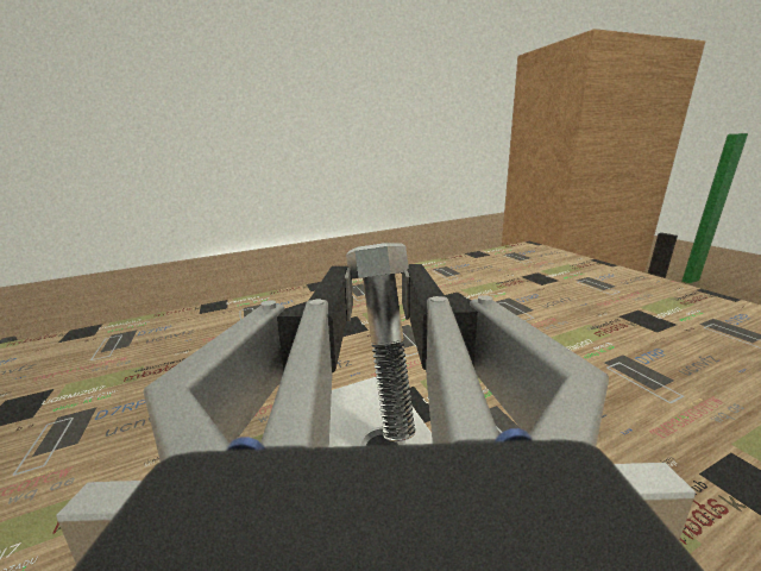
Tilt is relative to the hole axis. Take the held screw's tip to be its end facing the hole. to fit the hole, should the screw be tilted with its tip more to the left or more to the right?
left
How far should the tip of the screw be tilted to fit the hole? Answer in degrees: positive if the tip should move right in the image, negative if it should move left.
-4.1°
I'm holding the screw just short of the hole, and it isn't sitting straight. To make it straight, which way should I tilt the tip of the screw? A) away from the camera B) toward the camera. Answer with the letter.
A
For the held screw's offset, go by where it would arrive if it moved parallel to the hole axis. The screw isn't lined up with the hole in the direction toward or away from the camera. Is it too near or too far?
Too near
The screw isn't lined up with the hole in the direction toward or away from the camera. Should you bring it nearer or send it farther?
Farther
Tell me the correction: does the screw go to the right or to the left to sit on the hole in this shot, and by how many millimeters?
To the left, 9.0 millimeters
